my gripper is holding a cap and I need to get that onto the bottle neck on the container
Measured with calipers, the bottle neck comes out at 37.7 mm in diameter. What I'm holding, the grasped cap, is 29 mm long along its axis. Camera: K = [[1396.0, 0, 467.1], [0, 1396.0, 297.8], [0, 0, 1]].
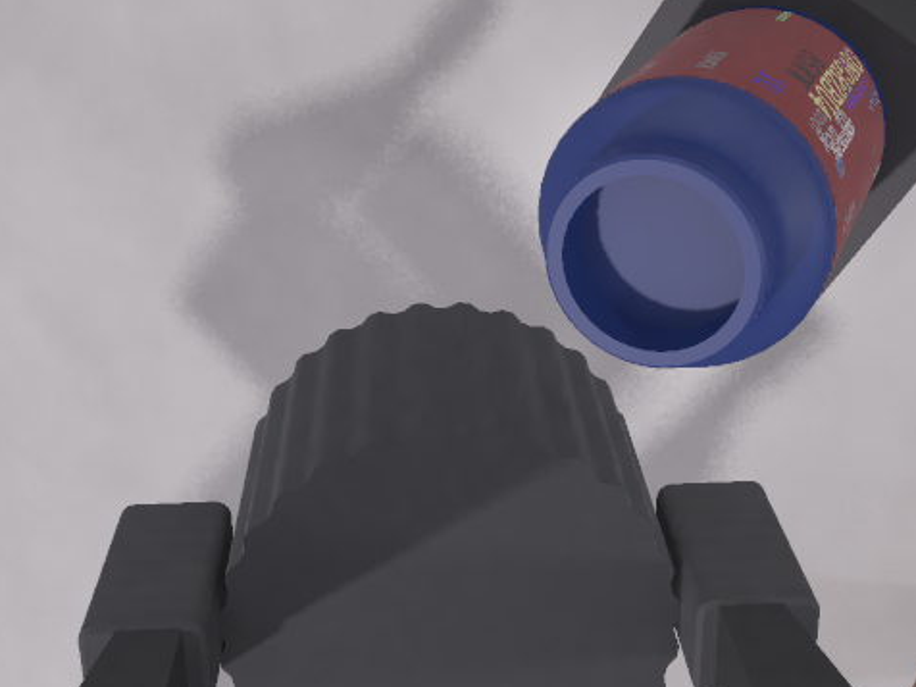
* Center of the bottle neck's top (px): (650, 265)
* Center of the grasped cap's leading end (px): (441, 479)
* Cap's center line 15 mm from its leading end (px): (446, 554)
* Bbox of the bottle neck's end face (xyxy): [547, 159, 760, 366]
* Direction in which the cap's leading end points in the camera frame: [-0.05, -0.38, 0.92]
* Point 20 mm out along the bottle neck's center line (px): (615, 310)
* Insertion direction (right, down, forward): [0.38, -0.36, 0.85]
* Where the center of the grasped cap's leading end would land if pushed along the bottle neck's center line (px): (653, 229)
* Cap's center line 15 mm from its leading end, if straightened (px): (382, 549)

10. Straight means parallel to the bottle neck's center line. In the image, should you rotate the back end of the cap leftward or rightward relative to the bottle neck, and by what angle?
Leftward, 25.2°

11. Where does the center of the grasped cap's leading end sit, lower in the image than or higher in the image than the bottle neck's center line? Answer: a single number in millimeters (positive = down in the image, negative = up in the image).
-6

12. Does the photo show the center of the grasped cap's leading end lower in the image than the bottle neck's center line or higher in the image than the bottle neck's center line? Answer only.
Higher
